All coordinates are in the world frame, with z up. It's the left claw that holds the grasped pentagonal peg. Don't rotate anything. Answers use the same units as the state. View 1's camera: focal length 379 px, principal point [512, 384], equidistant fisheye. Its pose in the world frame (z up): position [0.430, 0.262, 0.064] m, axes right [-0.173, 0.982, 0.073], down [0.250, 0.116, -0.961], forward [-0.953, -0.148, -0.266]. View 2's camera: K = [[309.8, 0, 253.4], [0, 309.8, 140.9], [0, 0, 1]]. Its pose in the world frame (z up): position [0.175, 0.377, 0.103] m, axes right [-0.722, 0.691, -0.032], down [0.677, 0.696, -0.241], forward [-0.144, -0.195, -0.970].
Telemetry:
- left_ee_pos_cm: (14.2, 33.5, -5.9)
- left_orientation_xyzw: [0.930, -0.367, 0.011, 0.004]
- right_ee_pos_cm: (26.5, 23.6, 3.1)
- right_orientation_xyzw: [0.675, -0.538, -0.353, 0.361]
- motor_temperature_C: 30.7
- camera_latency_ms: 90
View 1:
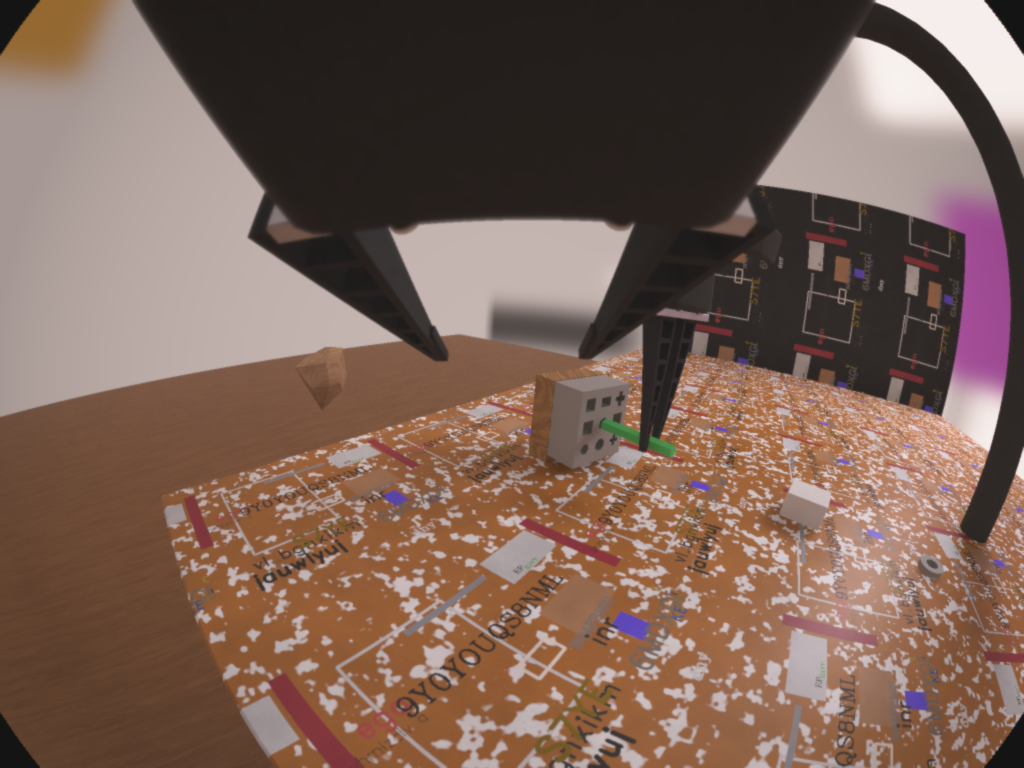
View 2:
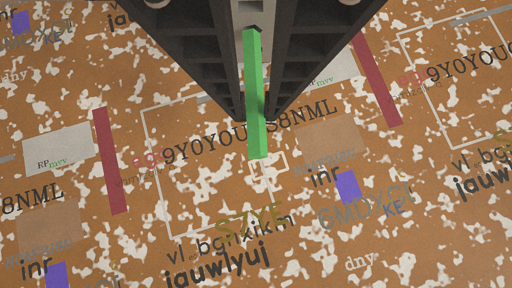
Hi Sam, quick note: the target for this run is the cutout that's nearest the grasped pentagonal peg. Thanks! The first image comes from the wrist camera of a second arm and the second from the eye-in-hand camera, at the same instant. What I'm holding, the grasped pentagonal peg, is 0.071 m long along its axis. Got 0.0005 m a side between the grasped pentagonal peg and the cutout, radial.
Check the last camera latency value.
90 ms

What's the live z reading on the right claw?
3.1 cm

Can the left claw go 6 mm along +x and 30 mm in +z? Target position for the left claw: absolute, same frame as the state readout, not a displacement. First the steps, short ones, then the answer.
Now at (14.2, 33.5, -5.9)
Move by (0.6, 0.0, 3.0)
x: 14.2 + 0.6 = 14.8
y: 33.5 + 0.0 = 33.5
z: -5.9 + 3.0 = -2.9
=> (14.8, 33.5, -2.9)
